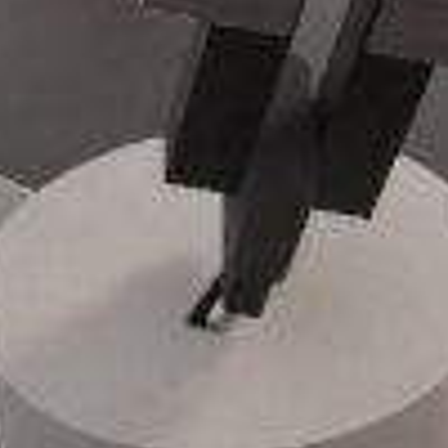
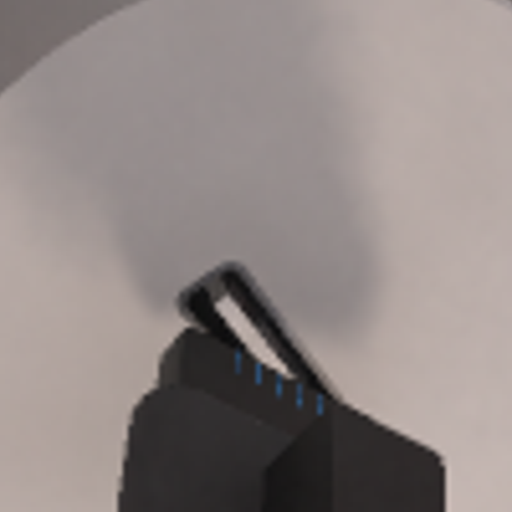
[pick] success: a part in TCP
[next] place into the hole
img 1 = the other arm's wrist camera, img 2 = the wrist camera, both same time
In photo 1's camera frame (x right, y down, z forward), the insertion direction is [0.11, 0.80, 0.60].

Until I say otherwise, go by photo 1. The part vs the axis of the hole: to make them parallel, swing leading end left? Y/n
no
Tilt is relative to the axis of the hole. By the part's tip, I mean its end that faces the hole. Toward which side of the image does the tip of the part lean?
Left
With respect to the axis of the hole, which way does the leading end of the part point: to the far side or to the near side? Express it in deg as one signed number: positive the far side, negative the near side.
9
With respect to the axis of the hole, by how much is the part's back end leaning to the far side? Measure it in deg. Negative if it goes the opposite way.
-9
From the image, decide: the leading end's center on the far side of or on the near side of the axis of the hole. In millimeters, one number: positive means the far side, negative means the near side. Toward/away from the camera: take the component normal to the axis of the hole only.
0
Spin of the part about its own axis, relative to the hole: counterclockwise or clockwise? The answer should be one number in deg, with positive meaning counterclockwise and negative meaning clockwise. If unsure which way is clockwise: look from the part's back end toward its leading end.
26
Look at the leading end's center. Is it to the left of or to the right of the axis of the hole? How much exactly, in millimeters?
0 mm
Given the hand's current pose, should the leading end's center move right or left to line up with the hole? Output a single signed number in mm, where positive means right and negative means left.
0
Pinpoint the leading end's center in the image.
(240, 248)
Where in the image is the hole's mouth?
(242, 272)
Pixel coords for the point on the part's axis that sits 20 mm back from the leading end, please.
(269, 166)
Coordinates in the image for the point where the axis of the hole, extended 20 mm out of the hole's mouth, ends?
(234, 180)
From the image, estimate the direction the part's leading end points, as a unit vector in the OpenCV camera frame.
[-0.19, 0.69, 0.70]
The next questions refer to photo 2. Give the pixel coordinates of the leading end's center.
(294, 404)
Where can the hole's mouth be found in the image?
(283, 379)
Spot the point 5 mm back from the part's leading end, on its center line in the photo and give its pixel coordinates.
(292, 434)
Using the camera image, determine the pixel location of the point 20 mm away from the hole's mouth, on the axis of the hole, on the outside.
(327, 476)
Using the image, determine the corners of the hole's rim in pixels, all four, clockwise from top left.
(181, 300), (232, 265), (373, 448), (327, 479)
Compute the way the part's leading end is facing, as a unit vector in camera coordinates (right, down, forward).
[0.00, -0.77, 0.63]
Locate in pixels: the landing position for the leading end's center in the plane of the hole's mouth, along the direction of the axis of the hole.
(283, 379)
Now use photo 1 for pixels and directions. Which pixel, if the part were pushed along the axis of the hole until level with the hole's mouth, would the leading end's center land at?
(242, 272)
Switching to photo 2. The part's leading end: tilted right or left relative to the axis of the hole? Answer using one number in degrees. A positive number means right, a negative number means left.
19
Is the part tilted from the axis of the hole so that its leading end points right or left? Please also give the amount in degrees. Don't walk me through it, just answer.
19° right
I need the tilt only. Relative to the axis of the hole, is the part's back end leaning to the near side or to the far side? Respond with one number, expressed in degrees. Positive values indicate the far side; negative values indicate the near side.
5
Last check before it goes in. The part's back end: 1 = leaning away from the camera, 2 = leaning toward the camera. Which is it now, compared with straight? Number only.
1
